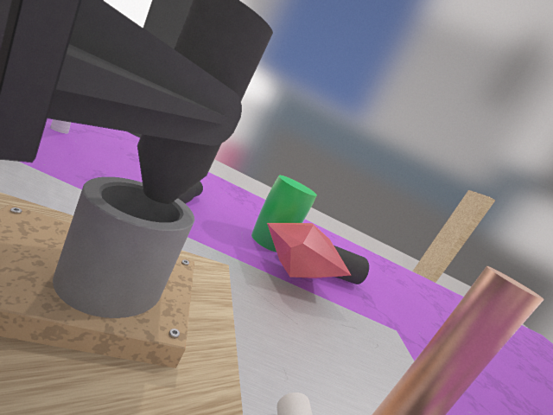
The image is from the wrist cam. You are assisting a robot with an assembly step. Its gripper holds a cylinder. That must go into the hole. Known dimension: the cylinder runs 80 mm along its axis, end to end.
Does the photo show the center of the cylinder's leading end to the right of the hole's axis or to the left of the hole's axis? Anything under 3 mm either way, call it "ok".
Right
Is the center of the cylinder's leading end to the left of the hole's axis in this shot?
No
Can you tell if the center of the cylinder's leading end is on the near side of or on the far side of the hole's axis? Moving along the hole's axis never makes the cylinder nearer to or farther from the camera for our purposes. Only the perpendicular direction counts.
Far side
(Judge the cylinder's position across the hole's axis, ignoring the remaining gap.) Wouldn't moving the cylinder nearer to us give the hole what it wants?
Yes
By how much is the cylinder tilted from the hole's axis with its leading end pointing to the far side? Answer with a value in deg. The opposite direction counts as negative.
+1.2
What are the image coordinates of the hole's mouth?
x=144, y=201
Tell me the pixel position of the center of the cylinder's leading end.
x=158, y=196
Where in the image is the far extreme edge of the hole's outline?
x=149, y=189
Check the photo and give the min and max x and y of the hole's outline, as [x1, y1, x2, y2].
[102, 183, 180, 221]
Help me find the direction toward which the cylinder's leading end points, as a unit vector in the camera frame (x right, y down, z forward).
[-0.47, 0.85, 0.25]
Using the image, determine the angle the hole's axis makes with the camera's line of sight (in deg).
67.1°
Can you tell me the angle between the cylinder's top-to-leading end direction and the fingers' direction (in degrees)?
90.0°
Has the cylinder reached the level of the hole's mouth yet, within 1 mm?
Yes
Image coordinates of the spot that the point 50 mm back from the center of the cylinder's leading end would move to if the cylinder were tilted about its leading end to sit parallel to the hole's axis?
x=202, y=86
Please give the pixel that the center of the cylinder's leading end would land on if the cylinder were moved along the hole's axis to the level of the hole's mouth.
x=158, y=196
